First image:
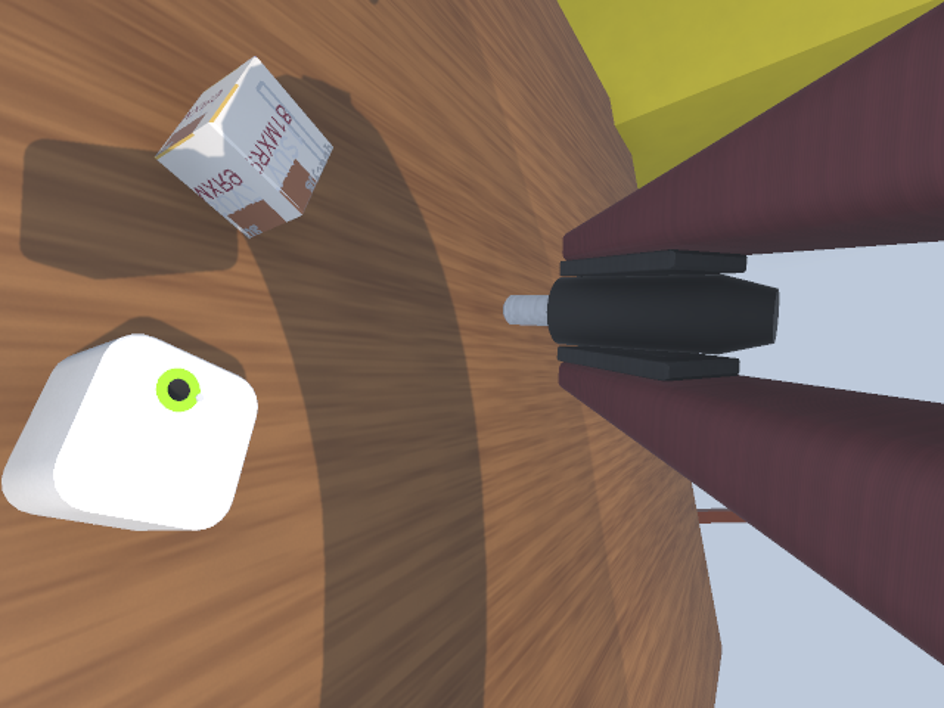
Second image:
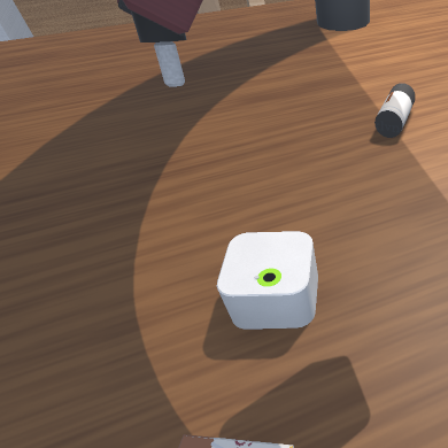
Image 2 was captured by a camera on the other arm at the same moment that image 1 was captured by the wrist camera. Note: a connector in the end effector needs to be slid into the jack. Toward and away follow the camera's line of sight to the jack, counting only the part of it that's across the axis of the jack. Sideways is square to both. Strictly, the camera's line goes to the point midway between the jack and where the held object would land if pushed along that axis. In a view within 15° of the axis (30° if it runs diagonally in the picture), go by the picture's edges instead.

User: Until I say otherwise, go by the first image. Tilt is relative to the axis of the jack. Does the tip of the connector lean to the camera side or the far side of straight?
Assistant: It leans to the far side, by 8°.

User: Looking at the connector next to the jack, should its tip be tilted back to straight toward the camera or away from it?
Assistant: Its tip should be tilted back toward the camera.

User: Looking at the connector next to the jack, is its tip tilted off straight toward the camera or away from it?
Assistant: Its tip is tilted off away from the camera.

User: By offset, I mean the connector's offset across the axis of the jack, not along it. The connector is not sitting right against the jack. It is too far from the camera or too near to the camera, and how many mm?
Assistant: Too far from the camera, by 9.8 mm.

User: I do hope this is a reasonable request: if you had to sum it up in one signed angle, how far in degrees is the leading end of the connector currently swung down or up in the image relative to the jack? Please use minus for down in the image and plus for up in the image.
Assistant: +13°

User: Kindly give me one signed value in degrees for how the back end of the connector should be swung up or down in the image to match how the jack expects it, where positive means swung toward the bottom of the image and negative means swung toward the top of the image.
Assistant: -13°
